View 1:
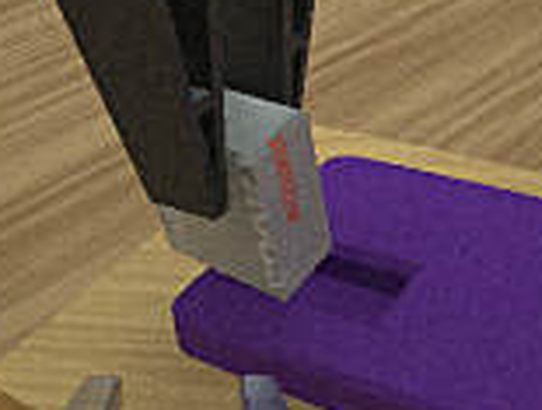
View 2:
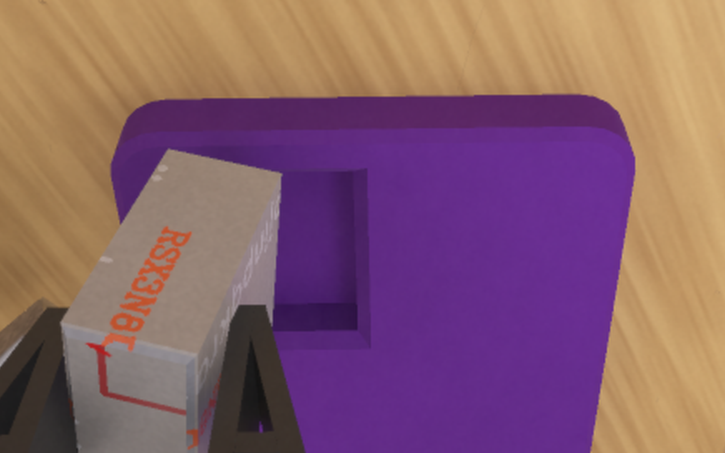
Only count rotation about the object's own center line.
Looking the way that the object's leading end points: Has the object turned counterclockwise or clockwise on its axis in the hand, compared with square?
clockwise
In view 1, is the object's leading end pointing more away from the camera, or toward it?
away
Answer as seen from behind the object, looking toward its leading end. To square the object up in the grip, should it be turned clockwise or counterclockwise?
counterclockwise
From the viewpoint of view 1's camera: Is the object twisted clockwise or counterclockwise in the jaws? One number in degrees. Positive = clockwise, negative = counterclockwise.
7
